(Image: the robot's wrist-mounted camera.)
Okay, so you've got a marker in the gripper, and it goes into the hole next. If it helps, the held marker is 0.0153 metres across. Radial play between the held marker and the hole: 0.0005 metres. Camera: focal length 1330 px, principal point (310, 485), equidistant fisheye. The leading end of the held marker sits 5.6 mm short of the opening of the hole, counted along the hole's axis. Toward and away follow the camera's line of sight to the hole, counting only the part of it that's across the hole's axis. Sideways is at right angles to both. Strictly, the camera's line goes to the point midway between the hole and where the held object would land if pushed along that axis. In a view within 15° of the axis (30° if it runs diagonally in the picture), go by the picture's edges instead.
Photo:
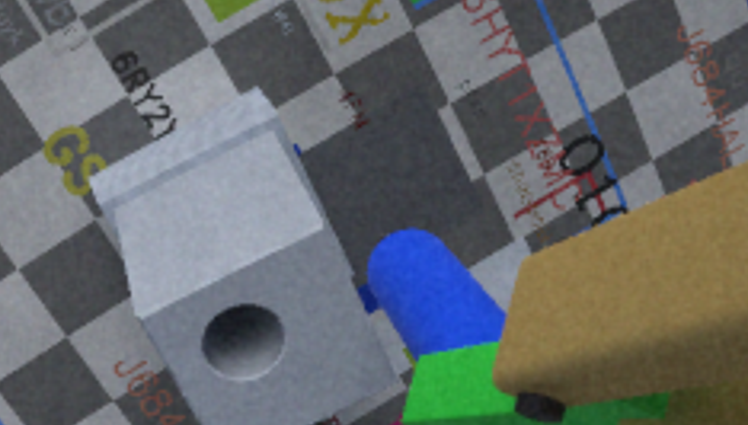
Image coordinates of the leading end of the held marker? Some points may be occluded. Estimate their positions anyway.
(384, 237)
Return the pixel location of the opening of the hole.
(244, 343)
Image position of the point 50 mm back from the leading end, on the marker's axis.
(452, 327)
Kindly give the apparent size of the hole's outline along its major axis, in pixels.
83 px
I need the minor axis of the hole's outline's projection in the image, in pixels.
71 px
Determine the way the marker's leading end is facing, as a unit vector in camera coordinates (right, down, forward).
[-0.16, -0.45, 0.88]
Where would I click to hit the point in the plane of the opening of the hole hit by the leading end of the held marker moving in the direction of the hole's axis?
(377, 226)
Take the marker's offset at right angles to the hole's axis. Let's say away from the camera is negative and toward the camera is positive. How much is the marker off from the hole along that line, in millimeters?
+10.8 mm
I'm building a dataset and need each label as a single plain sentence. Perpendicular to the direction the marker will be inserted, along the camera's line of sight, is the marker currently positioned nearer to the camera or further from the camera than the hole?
It is positioned nearer to the camera.
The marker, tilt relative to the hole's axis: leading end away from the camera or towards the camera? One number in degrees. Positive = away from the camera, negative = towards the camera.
8
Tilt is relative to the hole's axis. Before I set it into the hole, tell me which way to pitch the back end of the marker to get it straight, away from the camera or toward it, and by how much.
Away from the camera by 8°
